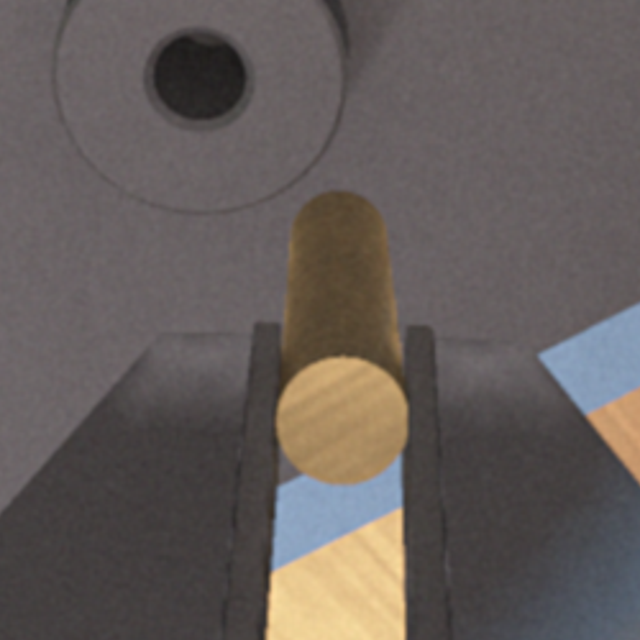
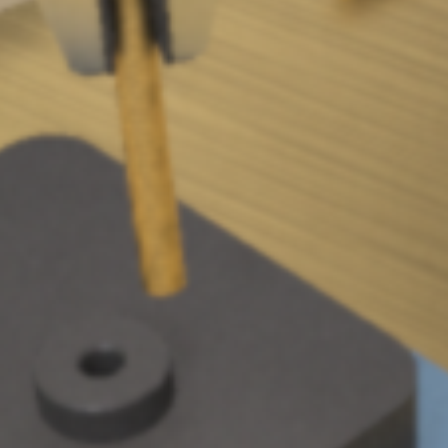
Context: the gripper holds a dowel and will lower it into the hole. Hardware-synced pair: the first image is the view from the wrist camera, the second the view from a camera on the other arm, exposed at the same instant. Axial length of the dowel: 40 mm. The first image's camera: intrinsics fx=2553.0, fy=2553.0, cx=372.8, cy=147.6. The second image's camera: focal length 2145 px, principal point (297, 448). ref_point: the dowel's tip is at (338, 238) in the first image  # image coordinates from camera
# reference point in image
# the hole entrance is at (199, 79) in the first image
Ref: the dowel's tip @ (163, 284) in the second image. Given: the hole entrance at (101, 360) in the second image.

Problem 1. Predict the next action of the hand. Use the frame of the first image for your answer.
Tilt the dowel's tail end 12° to the far side, pivoting on its tip. Move the dowel 9.4 mm left and 3.6 mm to the near side. Then push it straight in.
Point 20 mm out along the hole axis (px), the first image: (176, 200)
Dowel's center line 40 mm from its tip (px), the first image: (342, 421)
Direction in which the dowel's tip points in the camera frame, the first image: [-0.02, -0.16, 0.99]
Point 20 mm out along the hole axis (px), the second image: (84, 242)
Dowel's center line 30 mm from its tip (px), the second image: (135, 63)
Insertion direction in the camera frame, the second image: [0.05, 0.72, 0.70]
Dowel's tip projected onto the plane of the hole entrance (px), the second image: (173, 369)
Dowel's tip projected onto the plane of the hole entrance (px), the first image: (341, 148)
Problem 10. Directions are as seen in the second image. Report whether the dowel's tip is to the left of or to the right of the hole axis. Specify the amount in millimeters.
Right, 9.4 mm
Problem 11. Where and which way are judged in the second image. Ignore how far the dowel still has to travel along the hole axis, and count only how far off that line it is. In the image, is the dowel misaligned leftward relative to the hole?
No
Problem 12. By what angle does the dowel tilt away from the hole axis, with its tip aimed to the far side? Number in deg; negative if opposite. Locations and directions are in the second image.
-12
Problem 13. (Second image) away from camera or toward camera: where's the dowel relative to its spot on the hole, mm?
toward camera, 3.7 mm
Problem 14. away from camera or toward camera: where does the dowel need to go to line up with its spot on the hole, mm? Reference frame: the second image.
away from camera, 3.7 mm
